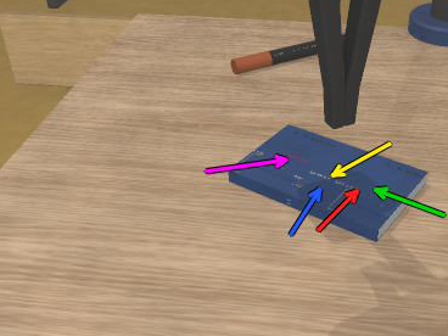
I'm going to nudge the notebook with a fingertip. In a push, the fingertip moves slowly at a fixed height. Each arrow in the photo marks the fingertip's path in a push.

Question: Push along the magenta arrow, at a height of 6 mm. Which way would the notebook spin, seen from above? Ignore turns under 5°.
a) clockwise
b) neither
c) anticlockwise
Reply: a
